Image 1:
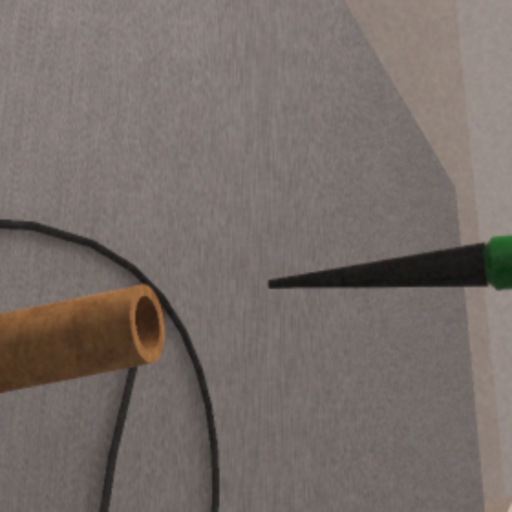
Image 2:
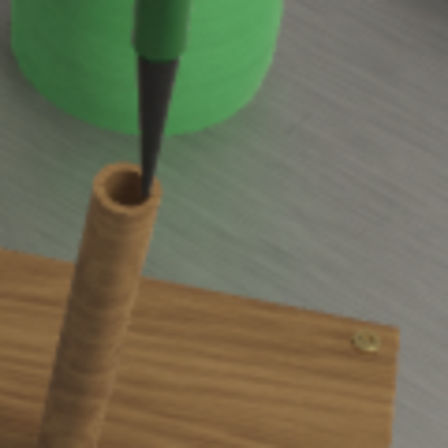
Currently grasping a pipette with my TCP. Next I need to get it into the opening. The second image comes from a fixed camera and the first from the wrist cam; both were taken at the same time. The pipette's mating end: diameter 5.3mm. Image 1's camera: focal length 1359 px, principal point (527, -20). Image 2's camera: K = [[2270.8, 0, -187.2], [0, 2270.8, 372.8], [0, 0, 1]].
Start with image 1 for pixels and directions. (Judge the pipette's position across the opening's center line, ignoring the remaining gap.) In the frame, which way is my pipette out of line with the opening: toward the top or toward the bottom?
top

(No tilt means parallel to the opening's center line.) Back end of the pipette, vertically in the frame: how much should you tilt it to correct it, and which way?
6°, up

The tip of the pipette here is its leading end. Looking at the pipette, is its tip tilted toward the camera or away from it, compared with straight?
toward

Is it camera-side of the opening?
No.

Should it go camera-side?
Yes.
